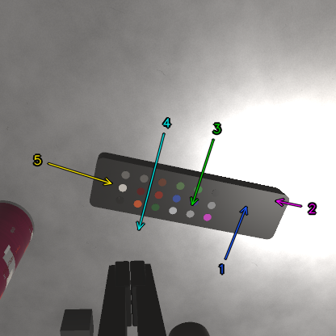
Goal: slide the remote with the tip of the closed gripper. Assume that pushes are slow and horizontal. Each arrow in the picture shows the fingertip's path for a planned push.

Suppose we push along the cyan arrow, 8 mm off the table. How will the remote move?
It slides, and turns counterclockwise by about 45° (seen from above).
